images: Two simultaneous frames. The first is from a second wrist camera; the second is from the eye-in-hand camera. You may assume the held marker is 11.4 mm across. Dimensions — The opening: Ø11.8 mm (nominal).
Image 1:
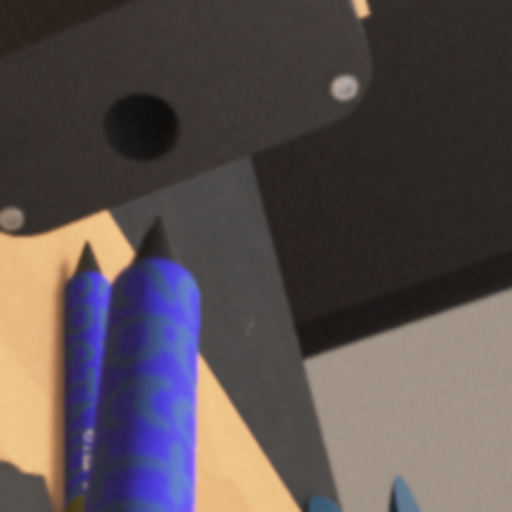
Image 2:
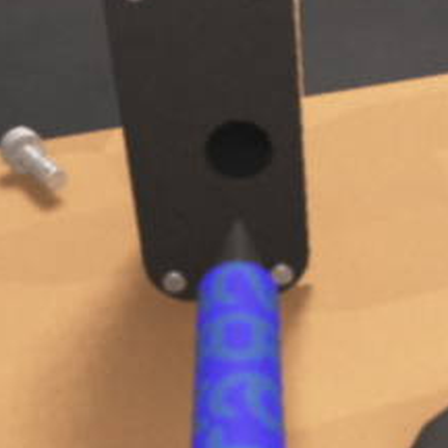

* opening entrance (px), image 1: (140, 128)
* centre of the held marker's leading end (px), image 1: (159, 219)
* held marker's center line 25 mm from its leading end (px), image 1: (151, 328)
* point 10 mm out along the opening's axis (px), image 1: (139, 160)
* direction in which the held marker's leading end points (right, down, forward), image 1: [0.06, -0.56, 0.83]
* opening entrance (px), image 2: (238, 151)
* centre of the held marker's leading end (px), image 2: (237, 223)
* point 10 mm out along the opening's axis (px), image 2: (238, 180)
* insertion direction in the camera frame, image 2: [0.00, -0.56, 0.83]
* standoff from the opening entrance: 29 mm
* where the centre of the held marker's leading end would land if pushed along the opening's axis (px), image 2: (237, 135)
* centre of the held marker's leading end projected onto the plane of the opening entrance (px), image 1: (159, 122)
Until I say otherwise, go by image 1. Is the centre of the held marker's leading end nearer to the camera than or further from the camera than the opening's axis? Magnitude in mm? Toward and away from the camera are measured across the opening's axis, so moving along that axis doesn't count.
1 mm nearer
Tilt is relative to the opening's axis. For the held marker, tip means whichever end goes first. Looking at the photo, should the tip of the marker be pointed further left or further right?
It should be pointed further left.
